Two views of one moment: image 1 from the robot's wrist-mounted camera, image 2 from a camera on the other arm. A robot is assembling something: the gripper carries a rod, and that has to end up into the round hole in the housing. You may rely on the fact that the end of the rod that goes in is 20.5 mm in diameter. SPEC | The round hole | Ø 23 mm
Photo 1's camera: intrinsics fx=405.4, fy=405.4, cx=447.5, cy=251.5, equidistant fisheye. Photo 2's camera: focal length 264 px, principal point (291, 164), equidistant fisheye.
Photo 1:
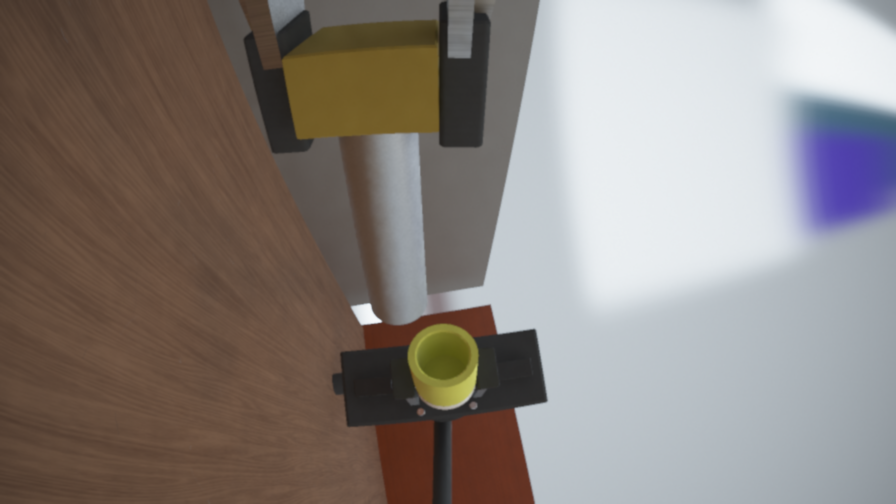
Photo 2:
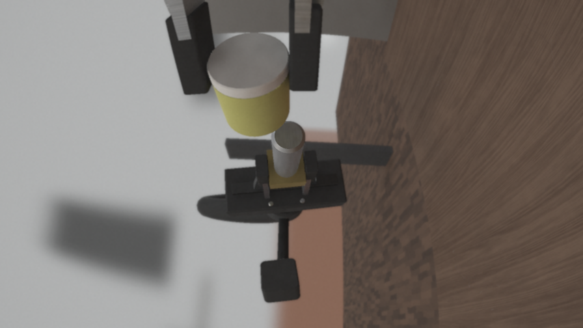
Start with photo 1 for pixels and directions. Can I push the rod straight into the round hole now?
Not yet. Tilt the rod's tail end 3° left and 8° towards the camera, pivoting on its tip. Move the rod 13.9 mm right and 5.7 mm towards the camera. Then push it straight in.
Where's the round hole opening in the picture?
(443, 354)
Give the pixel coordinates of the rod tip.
(399, 305)
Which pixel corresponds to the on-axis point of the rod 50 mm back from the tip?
(384, 189)
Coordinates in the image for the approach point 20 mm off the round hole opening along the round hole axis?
(441, 333)
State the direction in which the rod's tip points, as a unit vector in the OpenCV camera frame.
[0.00, 0.74, 0.67]
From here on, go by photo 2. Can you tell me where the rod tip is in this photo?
(288, 135)
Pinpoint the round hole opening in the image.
(256, 108)
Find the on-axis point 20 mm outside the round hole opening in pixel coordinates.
(261, 129)
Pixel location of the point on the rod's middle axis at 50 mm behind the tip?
(286, 158)
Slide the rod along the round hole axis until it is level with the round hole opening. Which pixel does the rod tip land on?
(287, 98)
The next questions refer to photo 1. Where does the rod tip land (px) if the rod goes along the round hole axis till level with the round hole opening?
(409, 347)
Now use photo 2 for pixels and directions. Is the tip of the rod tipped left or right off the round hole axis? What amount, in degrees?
right, 1°
